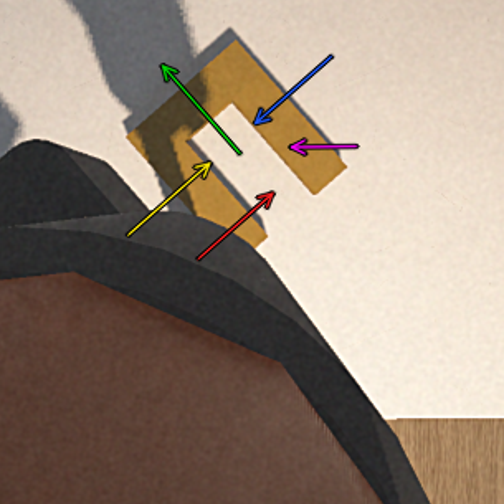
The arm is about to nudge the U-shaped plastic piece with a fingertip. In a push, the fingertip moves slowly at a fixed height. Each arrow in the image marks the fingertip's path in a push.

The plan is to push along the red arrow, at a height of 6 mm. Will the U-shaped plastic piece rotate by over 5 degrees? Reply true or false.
true
